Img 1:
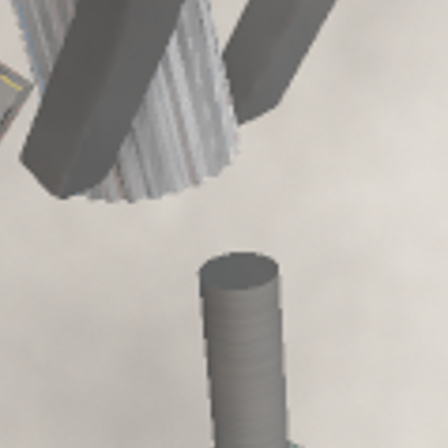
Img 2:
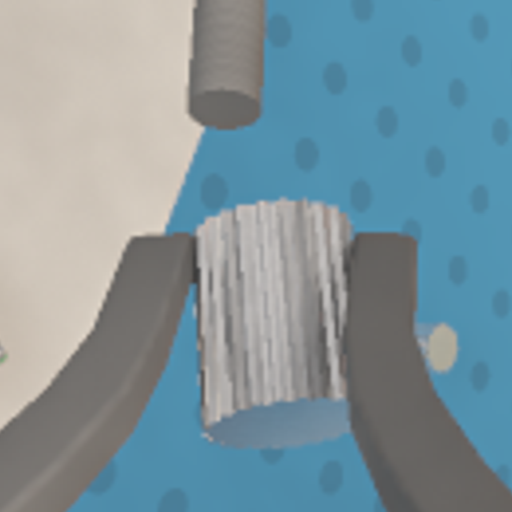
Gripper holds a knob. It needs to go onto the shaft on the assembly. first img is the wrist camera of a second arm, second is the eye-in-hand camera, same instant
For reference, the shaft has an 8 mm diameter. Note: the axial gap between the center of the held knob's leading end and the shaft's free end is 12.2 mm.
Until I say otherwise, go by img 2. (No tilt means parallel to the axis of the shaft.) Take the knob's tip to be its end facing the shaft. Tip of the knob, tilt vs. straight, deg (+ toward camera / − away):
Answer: 4°
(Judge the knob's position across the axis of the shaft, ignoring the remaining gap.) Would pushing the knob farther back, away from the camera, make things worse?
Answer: Yes
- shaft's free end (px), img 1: (238, 270)
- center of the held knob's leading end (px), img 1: (152, 161)
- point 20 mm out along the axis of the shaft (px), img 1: (224, 77)
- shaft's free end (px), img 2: (224, 110)
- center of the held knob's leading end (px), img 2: (272, 233)
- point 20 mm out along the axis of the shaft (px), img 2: (214, 280)
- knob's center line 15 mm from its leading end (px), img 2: (284, 370)
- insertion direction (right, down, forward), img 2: [-0.05, -0.83, 0.56]
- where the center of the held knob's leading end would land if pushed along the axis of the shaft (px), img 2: (275, 134)
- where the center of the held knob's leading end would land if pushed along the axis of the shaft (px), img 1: (165, 275)
